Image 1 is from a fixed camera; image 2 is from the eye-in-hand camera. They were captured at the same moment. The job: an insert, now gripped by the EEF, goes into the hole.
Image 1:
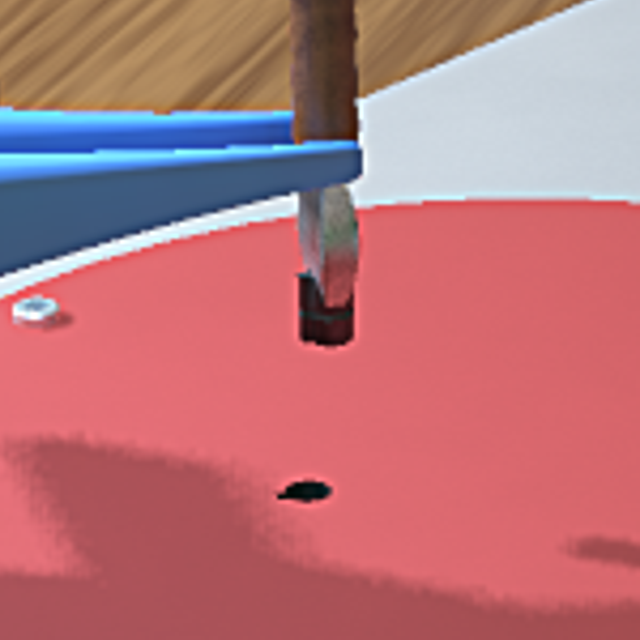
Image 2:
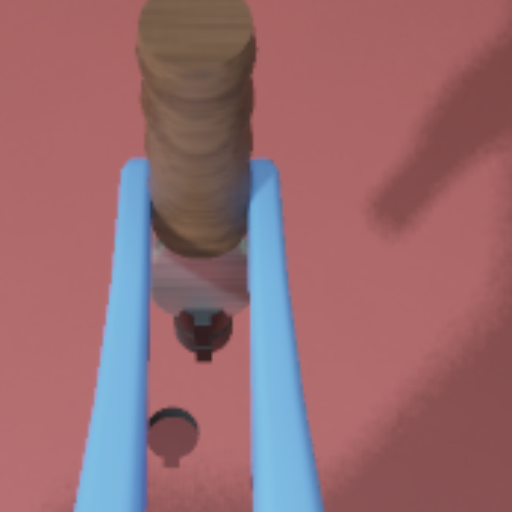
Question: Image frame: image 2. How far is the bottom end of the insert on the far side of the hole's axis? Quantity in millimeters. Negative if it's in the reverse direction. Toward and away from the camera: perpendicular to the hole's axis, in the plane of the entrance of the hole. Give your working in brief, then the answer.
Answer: Image 2: tip at [203, 328], hole at [172, 433]
Image 1: tip at [331, 337], hole at [307, 491]
Let g be the gap along the axis, d the offset away from image 2's camera, and s the offset to the right in image 2
s ≈ 3.0 mm
In image 2 it looks 8.6 mm out along the axis: 0.34 g + 0.94 d - 0.03 s = 8.6
In image 1 it looks 16.4 mm out along the axis: 0.89 g + 0.14 d - 0.44 s = 16.4
Solving: g = 19.6 mm, d = 2.2 mm
=> +2.2
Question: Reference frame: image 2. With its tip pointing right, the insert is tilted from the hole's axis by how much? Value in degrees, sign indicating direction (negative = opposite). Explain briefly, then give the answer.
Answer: Tip at [203, 328]
30 mm back along its center line: [198, 139]
If it were straight, that would be at [205, 139]
The difference has a component of 6.5 px left
At about 15.04 px/mm, that's 6.5 / 15.04 = 0.4 mm
Its back end leans asin(0.4 / 30) = 1° that way, so its tip points right
=> +1
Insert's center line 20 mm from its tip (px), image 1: [326, 165]
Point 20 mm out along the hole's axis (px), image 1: [304, 326]
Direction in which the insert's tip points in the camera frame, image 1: [-0.06, 0.92, 0.40]
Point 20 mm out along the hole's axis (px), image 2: [168, 349]
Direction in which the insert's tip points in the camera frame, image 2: [0.00, 0.52, 0.86]
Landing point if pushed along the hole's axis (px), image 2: [203, 412]
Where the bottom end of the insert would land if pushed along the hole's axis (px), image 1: [334, 500]
